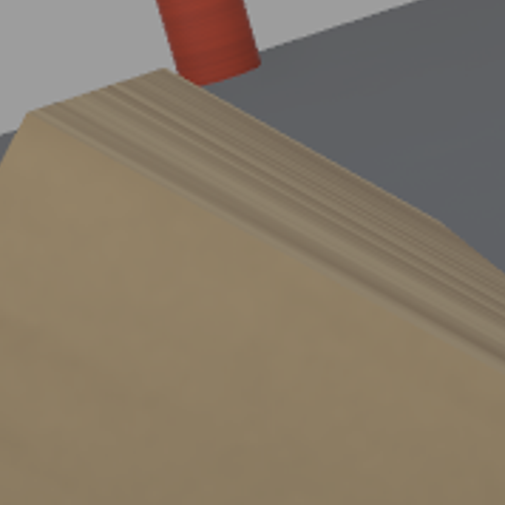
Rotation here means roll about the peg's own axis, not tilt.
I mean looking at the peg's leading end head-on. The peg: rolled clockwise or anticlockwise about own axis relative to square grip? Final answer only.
anticlockwise
